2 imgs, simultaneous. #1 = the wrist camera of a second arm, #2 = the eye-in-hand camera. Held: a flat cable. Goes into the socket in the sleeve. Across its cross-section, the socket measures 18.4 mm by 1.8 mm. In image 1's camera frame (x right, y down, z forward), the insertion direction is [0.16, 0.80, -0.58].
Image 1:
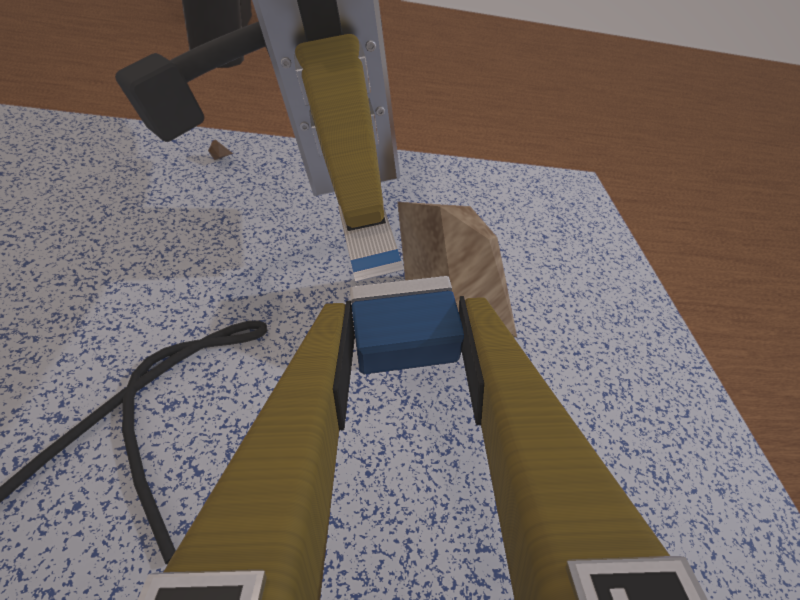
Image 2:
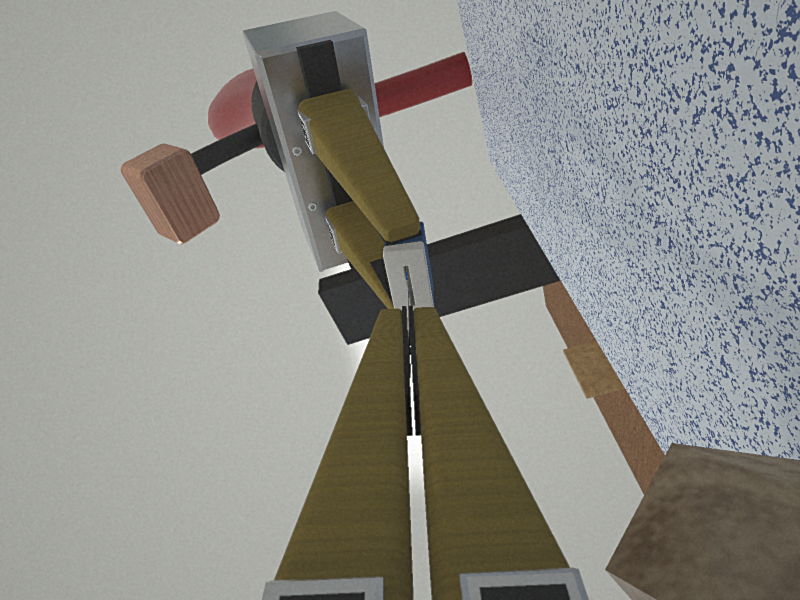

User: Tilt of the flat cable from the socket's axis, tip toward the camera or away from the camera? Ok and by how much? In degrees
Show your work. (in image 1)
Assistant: Tip at [379, 275]
20 mm back along its center line: [368, 235]
If it were straight, that would be at [372, 233]
The difference has a component of 1.6 px away from the camera
At about 1.93 px/mm, that's 1.6 / 1.93 = 0.8 mm
Its back end leans asin(0.8 / 20) = 2° that way, so its tip points toward the camera
Answer: toward, 2°
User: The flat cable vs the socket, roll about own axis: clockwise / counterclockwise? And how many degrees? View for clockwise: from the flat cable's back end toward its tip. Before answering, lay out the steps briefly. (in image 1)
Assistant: Across its tip, its midline runs from [356, 281] to [403, 269]
Matched to the socket, that would run from [355, 279] to [403, 271]
So it's rolled about 7° clockwise
Answer: clockwise, 7°
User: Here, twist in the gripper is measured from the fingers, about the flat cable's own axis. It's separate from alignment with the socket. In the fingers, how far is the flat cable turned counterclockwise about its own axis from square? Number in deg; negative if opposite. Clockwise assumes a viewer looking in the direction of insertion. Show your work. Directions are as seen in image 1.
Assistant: Across its tip, its midline runs from [356, 281] to [403, 269]
Square in the fingers, that would run from [356, 281] to [403, 269]
So it's rolled about 0°
Answer: 0
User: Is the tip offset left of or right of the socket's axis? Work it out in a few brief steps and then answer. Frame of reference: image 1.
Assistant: Tip at [379, 275], socket at [399, 294]
Gap along the axis ≈ 9.2 mm
Pushed straight in, it lands at [383, 297]
Its miss has a component of 15.8 px left
Scale that way ≈ 3.05 px/mm
Offset = 15.8 / 3.05 = 5.2 mm
Answer: left
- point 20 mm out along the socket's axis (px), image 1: [390, 249]
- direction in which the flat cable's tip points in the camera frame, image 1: [0.23, 0.76, -0.61]
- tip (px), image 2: [407, 288]
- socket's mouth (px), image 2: [409, 286]
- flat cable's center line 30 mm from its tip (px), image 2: [408, 335]
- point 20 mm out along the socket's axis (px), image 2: [408, 317]
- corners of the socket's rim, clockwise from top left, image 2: [403, 266], [408, 265], [415, 305], [410, 306]
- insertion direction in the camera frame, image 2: [0.04, -0.56, 0.83]
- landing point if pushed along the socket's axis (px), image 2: [408, 275]
